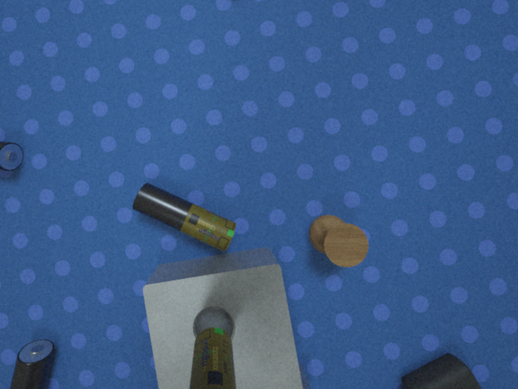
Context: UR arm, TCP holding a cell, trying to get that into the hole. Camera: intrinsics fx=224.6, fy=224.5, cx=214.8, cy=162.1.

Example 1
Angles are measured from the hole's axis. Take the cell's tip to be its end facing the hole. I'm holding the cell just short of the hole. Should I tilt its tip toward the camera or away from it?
Away from the camera.

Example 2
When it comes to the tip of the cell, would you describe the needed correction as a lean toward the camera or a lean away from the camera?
Away

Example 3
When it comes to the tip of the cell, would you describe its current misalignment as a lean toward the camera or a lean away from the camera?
Toward
